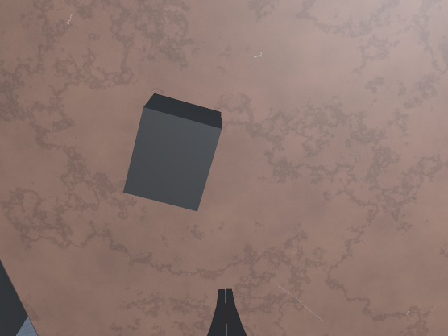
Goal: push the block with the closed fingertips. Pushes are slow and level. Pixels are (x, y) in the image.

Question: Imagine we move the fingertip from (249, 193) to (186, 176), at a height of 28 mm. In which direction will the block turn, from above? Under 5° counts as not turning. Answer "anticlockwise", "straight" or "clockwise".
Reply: clockwise
